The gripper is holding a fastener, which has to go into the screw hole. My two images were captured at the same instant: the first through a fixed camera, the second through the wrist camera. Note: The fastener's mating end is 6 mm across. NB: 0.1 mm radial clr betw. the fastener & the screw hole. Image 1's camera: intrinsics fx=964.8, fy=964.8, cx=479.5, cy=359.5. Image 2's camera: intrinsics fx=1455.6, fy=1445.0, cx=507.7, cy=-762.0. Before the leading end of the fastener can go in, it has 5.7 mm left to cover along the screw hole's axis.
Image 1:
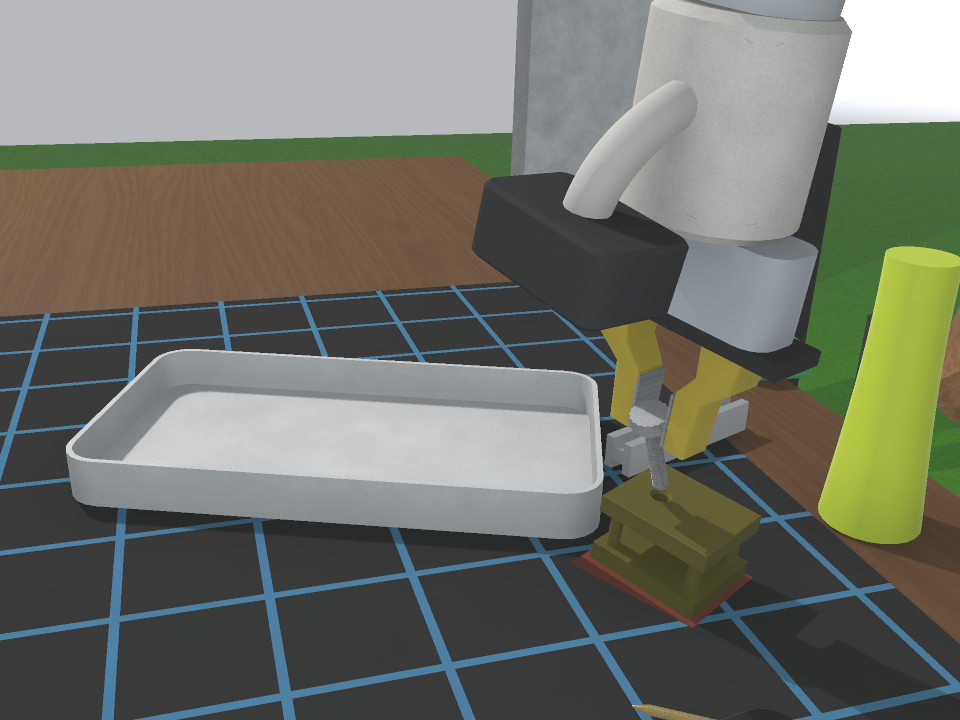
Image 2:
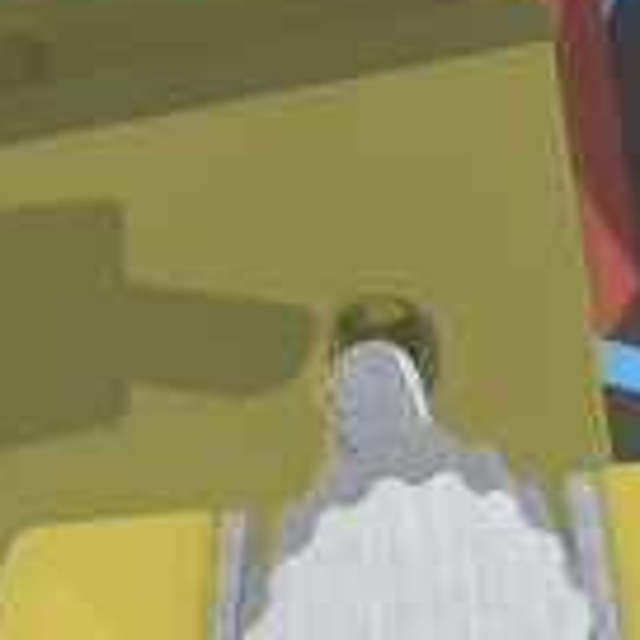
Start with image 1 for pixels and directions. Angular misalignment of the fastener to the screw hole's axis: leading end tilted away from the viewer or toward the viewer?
away
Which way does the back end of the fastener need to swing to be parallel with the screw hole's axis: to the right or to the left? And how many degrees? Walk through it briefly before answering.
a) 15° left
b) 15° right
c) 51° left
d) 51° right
Leading end at [660, 484]
30 mm back along its center line: [651, 427]
If it were straight, that would be at [676, 416]
The difference has a component of 21.5 px to the left
At about 2.83 px/mm, that's 21.5 / 2.83 = 7.6 mm
Its back end leans asin(7.6 / 30) = 15° that way, so its leading end points to the right
Final answer: b
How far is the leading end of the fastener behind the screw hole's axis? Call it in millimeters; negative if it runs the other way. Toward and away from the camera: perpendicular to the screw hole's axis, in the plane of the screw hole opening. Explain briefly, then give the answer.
Image 1: leading end at [660, 484], screw hole at [661, 495]
Image 2: leading end at [372, 395], screw hole at [373, 361]
Let g be the gap along the axis, d the offset away from image 1's camera, and s the offset to the right in image 1
s ≈ -1.1 mm
In image 1 it looks 3.8 mm out along the axis: 0.84 g + 0.54 d = 3.8
In image 2 it looks -0.1 mm across the axis (right is positive): 0.58 d - 0.82 s = -0.1
Solving: g = 5.6 mm, d = -1.7 mm
Final answer: -1.7
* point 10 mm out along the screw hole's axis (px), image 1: [666, 473]
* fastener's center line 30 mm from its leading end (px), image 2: [406, 623]
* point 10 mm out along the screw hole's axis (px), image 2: [373, 488]
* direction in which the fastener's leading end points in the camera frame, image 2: [-0.13, 0.40, 0.91]
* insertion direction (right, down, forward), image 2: [-0.09, 0.03, 1.00]
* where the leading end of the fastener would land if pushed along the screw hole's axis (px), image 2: [372, 328]
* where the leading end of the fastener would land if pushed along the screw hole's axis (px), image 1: [657, 497]
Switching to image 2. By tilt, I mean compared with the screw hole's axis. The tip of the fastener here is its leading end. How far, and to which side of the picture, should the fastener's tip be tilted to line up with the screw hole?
3° to the right
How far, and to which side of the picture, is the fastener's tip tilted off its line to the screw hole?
3° to the left
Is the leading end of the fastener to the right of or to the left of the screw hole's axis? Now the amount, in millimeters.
left, 0.1 mm
